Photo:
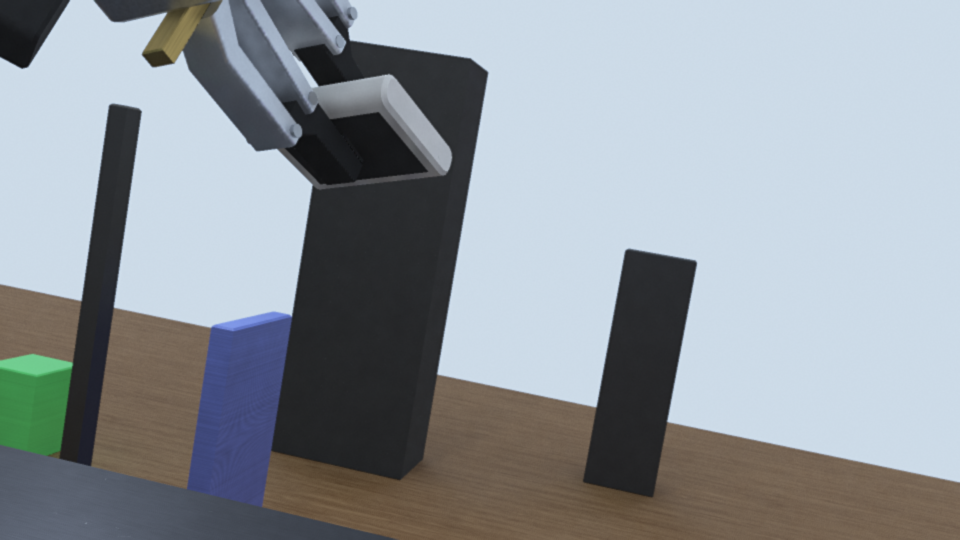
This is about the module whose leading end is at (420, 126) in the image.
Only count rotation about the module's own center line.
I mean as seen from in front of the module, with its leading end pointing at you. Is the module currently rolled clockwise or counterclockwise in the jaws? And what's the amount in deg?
Counterclockwise, 8 deg
